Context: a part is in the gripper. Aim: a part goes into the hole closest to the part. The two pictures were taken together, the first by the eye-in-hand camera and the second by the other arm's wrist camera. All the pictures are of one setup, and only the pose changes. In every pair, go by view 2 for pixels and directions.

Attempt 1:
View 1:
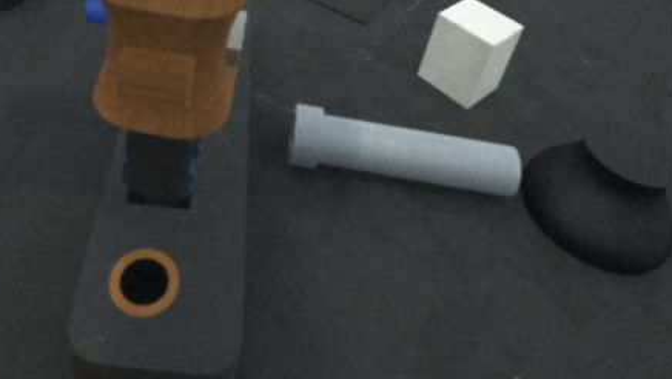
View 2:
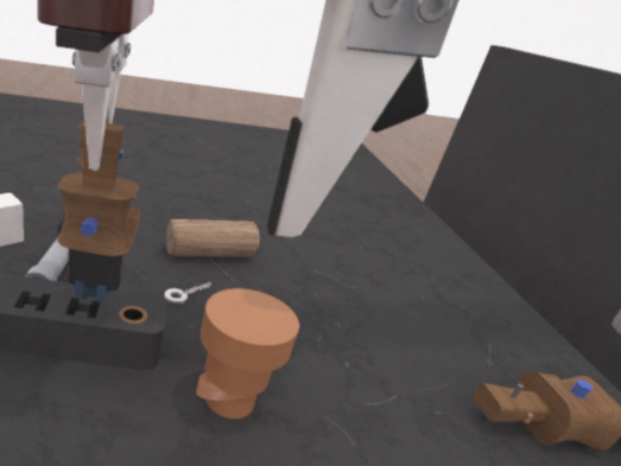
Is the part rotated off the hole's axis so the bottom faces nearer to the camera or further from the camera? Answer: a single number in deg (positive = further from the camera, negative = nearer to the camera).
-1
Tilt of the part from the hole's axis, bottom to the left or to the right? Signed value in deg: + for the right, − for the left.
0
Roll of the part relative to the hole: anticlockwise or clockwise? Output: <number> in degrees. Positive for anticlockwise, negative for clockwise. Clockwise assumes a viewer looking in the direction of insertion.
-5
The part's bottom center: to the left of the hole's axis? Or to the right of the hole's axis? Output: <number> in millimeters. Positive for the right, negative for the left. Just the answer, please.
6
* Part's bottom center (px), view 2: [93, 294]

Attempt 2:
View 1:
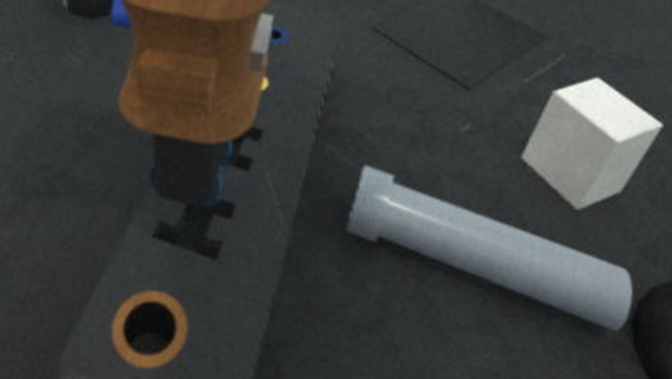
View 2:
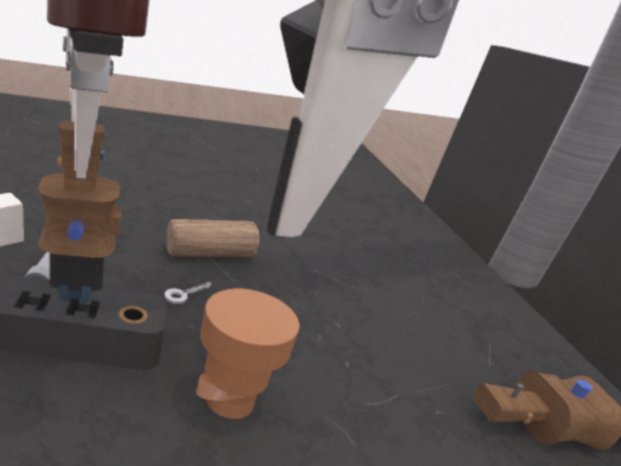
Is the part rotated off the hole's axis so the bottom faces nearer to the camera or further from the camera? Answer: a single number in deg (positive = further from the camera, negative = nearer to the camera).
1
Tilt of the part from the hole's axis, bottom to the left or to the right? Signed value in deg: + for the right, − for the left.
0
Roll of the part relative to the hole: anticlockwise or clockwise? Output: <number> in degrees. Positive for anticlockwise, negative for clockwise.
6
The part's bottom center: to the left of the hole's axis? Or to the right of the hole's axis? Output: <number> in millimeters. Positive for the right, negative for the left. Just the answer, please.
-4
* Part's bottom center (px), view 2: [75, 295]
